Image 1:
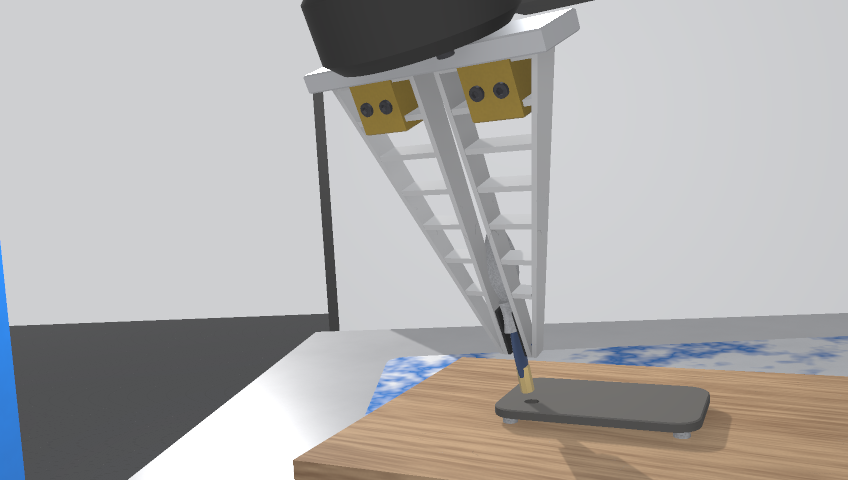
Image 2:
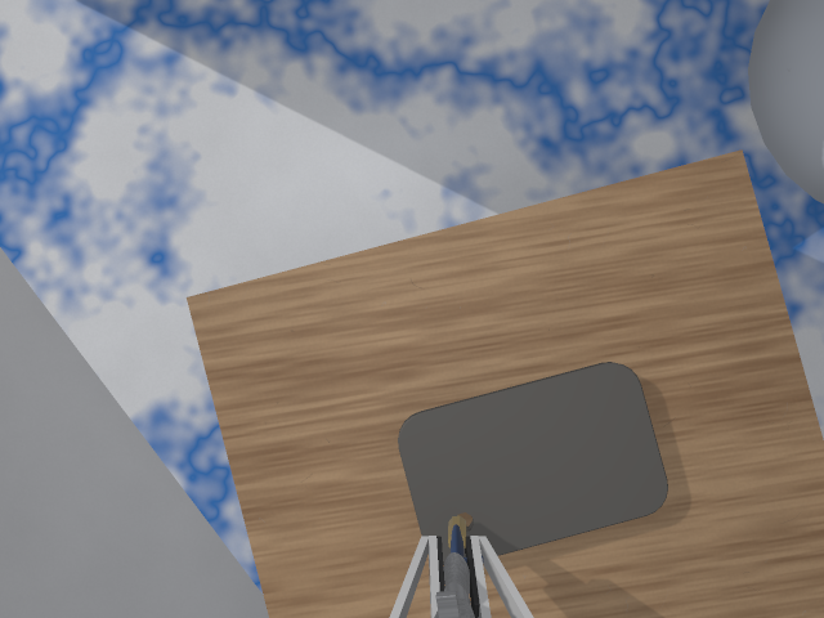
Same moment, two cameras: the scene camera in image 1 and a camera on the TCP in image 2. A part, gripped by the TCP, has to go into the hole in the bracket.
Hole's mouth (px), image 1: [531, 401]
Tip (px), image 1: [527, 391]
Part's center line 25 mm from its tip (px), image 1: [513, 318]
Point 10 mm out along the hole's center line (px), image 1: [530, 371]
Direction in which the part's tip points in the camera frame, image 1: [0.21, 0.97, 0.12]
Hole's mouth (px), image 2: [464, 522]
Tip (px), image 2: [457, 523]
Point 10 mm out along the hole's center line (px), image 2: [468, 538]
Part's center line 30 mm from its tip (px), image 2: [457, 603]
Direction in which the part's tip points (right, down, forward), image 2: [0.09, -0.11, 0.99]
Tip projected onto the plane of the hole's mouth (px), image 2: [456, 519]
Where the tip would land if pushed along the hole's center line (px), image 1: [528, 399]
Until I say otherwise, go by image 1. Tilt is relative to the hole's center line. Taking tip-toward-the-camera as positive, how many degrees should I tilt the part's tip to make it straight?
3 degrees
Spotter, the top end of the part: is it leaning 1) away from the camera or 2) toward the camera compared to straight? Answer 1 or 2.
2
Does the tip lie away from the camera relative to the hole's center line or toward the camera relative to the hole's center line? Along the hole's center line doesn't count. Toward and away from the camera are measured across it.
Away
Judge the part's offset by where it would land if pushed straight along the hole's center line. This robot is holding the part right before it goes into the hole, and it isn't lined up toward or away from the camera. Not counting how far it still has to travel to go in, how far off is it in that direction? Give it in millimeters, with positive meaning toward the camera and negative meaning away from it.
-1.8 mm
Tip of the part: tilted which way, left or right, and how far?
8° to the right
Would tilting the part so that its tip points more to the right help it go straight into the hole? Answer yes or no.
no
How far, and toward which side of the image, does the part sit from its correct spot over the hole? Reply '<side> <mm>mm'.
left 1.1mm
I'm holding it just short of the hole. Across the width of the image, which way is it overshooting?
To the left.
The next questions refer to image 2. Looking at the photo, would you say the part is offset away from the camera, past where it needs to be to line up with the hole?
No
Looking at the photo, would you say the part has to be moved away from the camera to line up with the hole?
Yes
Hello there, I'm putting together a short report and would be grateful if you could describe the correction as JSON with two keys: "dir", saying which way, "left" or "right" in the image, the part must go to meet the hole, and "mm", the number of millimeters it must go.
{"dir": "right", "mm": 1.7}
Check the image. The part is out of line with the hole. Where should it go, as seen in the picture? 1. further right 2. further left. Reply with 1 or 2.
1
